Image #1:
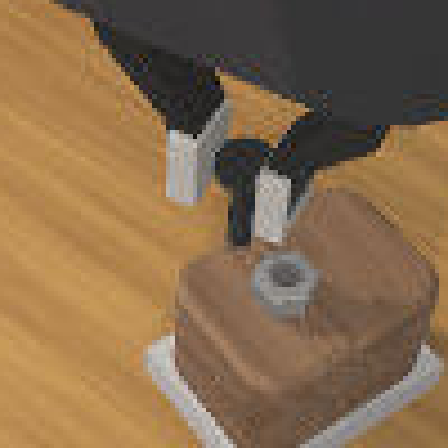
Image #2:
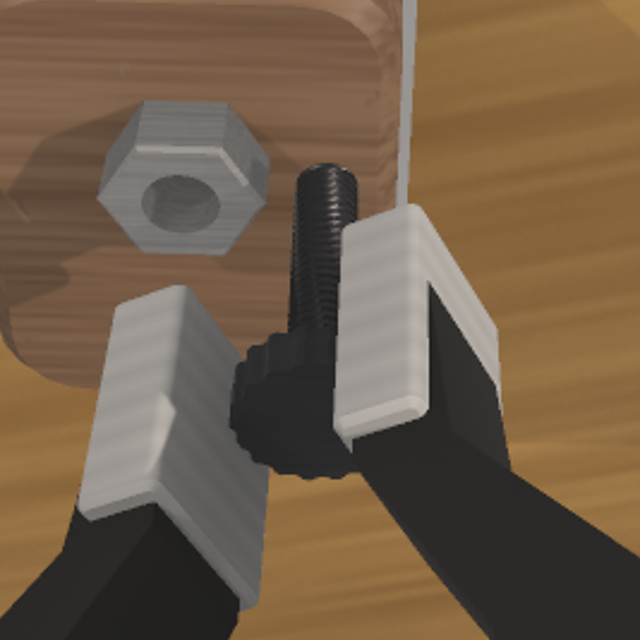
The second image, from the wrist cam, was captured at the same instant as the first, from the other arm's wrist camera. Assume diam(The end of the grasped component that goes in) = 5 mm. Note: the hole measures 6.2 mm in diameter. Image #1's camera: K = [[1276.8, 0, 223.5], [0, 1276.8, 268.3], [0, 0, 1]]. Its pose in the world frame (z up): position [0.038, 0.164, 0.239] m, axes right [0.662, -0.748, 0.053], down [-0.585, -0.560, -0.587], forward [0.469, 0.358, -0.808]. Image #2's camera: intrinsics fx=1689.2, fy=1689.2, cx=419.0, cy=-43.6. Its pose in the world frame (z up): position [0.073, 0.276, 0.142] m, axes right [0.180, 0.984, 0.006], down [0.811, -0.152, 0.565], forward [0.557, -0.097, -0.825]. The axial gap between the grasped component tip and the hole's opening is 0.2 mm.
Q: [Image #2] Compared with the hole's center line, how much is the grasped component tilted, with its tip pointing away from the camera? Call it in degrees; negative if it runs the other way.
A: -0.9

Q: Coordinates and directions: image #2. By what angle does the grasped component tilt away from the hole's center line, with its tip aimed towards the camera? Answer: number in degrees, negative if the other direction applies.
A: 0.9

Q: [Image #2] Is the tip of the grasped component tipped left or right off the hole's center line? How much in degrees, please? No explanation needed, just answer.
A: left, 1.1 degrees

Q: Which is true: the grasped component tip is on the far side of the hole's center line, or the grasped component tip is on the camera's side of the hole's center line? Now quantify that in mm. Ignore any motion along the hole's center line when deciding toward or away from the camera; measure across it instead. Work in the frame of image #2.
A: camera's side, 4 mm
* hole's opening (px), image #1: (285, 274)
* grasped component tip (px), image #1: (239, 240)
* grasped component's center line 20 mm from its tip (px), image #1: (246, 171)
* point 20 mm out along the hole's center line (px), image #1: (296, 209)
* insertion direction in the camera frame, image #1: [-0.05, 0.59, 0.81]
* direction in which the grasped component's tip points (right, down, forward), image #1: [-0.06, 0.61, 0.79]
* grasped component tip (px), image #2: (327, 184)
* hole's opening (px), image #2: (180, 204)
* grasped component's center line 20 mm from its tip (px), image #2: (320, 387)
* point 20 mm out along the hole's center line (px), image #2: (148, 404)
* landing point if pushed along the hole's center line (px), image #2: (327, 183)
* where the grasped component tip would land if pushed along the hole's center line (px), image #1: (238, 241)

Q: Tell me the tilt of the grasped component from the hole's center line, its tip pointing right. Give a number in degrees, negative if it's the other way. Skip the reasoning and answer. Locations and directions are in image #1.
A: 0.0
